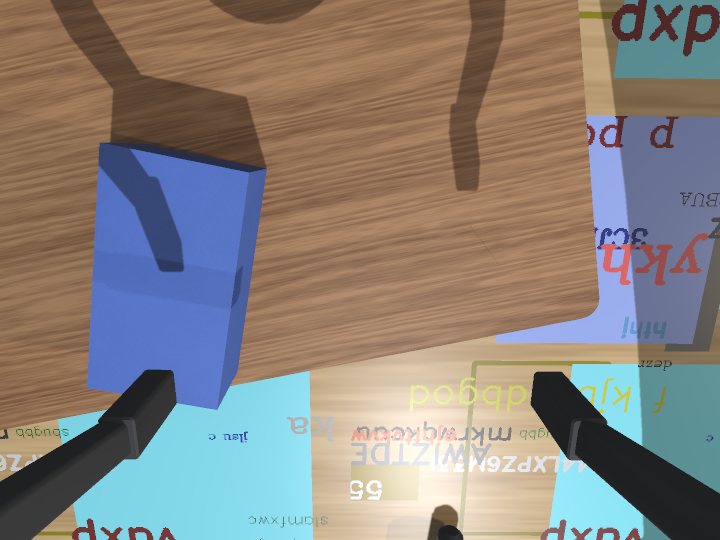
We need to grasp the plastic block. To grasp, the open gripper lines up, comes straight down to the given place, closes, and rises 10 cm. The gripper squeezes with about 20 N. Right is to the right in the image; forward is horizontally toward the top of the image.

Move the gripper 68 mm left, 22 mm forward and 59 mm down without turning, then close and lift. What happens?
It's held firmly, and lifts cleanly.

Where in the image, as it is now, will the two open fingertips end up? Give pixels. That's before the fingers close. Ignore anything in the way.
(61, 269) and (321, 270)

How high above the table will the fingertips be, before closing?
11 mm
